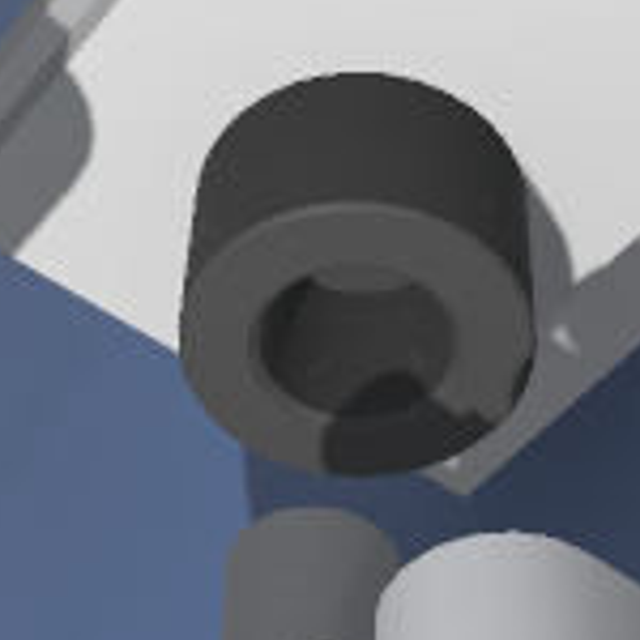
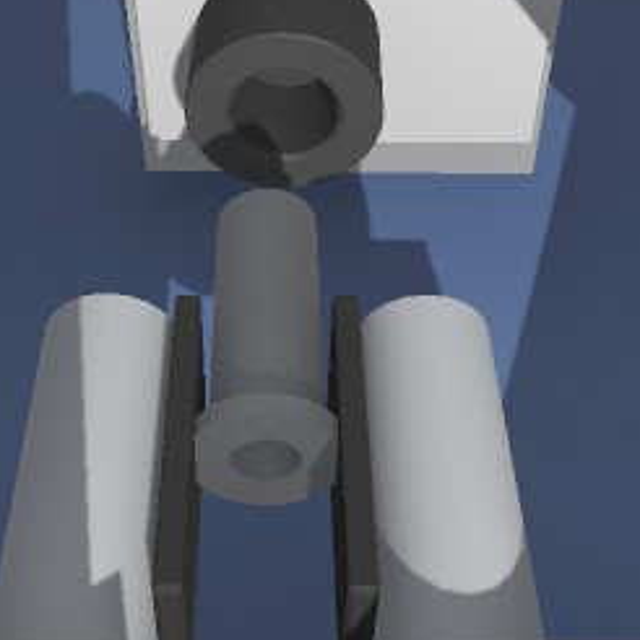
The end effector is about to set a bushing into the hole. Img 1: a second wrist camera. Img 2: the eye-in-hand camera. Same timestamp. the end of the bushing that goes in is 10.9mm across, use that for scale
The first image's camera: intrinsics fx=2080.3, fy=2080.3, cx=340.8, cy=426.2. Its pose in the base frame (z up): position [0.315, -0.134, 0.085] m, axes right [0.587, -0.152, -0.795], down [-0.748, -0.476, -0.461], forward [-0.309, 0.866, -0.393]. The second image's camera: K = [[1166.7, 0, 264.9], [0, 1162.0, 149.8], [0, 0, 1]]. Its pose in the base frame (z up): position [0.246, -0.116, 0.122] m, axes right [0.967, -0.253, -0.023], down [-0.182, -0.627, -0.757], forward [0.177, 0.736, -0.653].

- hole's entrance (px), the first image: (356, 351)
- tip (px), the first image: (313, 570)
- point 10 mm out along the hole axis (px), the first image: (353, 448)
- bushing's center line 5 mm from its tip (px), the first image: (311, 628)
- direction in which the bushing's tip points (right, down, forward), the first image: [0.00, -0.65, 0.76]
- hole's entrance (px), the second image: (283, 116)
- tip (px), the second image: (267, 224)
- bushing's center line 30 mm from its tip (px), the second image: (266, 453)
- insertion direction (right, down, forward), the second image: [0.04, -0.65, 0.76]
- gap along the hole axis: 21.6 mm
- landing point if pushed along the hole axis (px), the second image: (273, 104)
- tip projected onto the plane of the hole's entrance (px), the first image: (323, 348)
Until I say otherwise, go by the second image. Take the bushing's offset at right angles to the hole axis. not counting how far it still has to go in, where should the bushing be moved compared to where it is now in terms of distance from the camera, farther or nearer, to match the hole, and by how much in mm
farther, 1.9 mm
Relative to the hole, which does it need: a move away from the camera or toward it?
away
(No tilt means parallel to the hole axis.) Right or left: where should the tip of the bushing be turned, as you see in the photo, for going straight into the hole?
right
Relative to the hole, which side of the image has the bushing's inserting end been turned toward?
Left
